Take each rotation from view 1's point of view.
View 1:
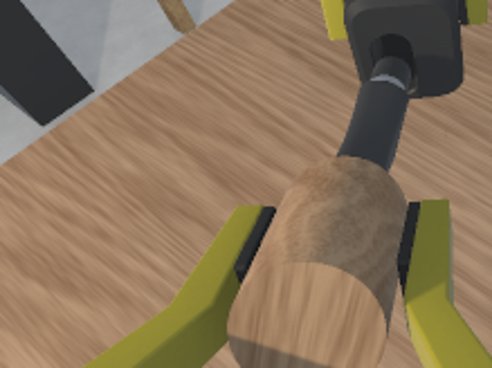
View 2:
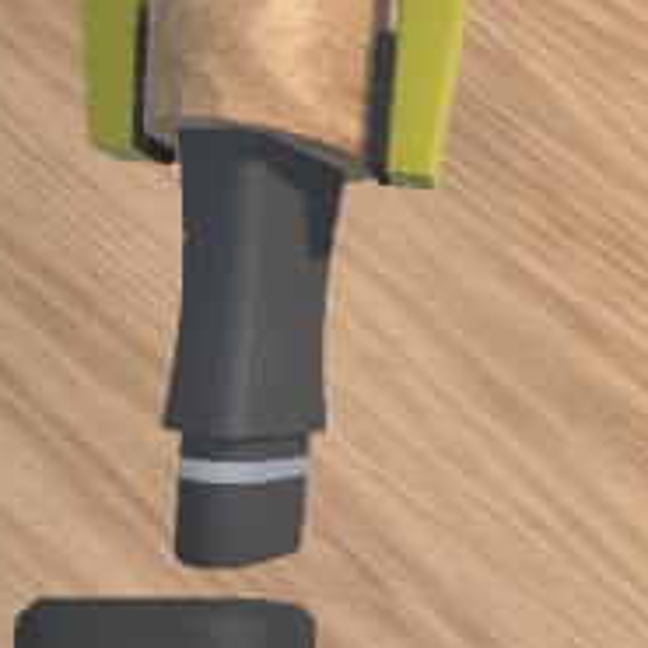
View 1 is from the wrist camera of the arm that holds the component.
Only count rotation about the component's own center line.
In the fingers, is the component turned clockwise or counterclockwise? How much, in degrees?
clockwise, 18 degrees
